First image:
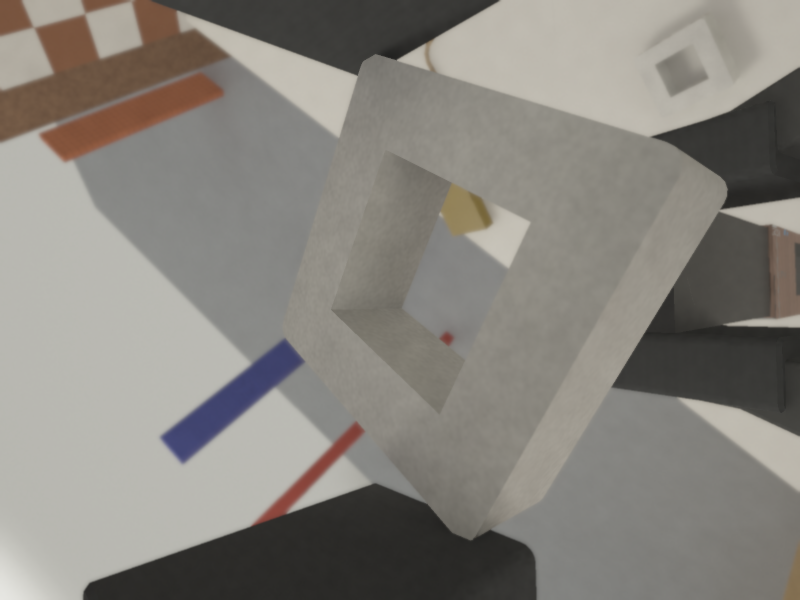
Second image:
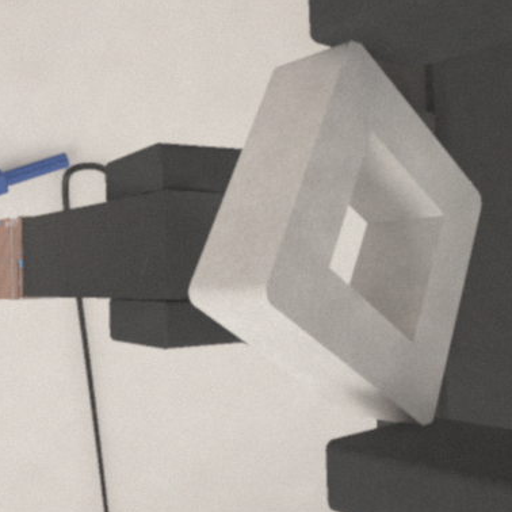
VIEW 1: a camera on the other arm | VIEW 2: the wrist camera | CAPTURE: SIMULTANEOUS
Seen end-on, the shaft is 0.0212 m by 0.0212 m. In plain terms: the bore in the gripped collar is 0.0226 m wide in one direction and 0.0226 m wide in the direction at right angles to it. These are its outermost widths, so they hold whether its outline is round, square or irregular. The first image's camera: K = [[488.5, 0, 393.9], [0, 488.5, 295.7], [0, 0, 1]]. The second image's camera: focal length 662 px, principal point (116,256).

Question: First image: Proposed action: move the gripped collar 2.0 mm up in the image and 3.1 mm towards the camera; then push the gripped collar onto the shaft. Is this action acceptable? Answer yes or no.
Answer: No. Tilt the gripped collar's tail end 2.2 deg away from the camera, pivoting on its leading end. Twist it 30.6 deg counterclockwise, as seen from its tail end. Then make that move, and guide it straight on.
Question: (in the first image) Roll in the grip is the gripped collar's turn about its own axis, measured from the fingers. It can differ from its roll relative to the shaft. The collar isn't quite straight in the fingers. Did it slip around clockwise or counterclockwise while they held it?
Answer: It slipped around clockwise, 30.6 degrees.
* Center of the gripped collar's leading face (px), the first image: (482,277)
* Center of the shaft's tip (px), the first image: (604,268)
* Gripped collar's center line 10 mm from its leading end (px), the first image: (433,275)
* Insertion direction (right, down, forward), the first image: [0.75, -0.01, 0.66]
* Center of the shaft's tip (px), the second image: (207,244)
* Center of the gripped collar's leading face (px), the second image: (313,245)
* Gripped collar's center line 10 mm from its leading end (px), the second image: (369,240)
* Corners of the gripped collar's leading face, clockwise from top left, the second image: (275,61), (407,207), (349,418), (183,298)
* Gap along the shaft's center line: 28.9 mm
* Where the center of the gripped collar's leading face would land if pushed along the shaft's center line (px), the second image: (195,253)
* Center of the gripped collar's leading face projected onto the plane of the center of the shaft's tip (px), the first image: (586,279)
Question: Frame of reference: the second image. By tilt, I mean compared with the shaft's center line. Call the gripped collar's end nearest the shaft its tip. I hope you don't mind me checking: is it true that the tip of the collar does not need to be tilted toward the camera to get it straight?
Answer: Yes
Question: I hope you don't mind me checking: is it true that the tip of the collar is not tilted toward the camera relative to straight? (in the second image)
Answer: No
